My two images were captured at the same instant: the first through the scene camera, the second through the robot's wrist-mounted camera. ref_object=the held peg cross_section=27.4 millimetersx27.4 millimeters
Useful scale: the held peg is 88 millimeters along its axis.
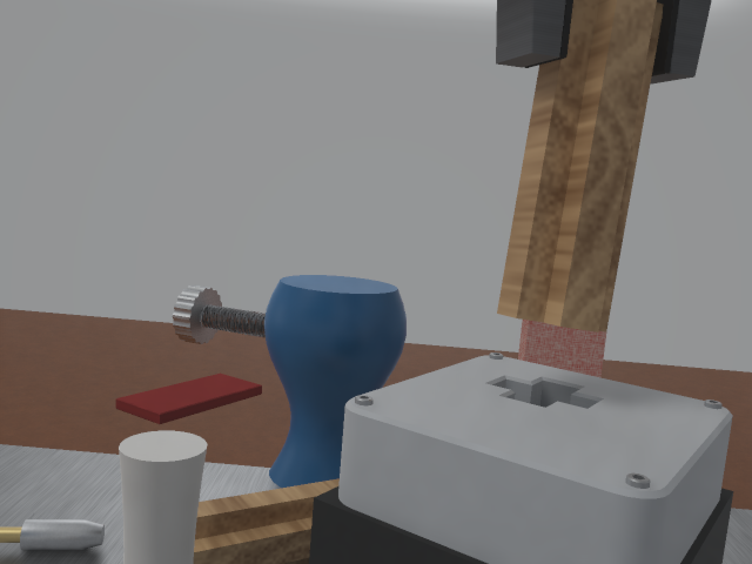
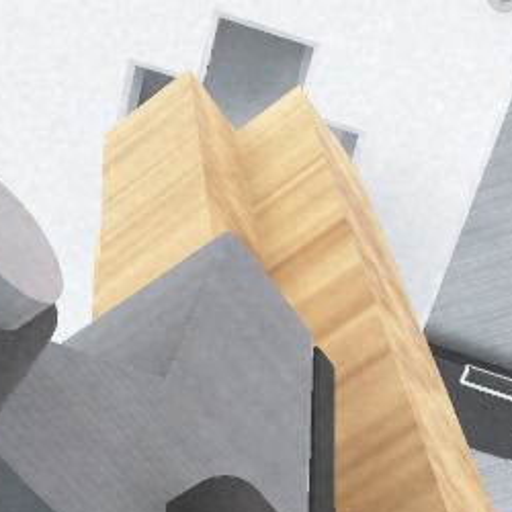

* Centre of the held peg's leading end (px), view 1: (551, 322)
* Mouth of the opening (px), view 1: (543, 390)
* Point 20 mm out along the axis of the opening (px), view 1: (551, 319)
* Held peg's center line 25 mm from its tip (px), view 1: (567, 231)
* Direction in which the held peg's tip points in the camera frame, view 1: [-0.16, 0.99, 0.03]
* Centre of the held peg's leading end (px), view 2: (226, 203)
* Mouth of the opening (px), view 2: (236, 148)
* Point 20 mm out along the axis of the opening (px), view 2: (225, 207)
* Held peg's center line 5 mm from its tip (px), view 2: (229, 222)
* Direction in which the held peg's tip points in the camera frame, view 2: [-0.13, -0.61, 0.78]
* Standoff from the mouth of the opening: 1.91 cm
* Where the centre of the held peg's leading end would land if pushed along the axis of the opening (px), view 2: (236, 148)
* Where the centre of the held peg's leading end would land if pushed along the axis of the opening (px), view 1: (543, 390)

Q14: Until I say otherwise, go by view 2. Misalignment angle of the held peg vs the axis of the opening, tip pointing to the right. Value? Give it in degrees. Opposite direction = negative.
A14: -8

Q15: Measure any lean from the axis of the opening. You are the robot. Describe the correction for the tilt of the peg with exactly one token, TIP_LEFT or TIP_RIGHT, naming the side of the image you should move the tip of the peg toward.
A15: TIP_RIGHT

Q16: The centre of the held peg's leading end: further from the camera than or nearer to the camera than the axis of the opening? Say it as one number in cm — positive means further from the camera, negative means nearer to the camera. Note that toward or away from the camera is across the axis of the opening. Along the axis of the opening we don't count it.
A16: -0.01

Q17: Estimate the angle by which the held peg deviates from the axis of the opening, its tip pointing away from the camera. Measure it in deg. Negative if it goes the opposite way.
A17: -1

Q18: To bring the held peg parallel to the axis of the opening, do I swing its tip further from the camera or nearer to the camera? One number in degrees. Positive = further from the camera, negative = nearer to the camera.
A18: 1

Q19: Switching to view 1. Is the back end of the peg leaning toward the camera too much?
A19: No

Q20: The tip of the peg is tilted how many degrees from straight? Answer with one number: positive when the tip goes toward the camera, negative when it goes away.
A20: +7°

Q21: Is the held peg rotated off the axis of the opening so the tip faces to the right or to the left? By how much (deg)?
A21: Left, 3°

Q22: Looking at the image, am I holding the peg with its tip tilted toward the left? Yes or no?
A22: Yes
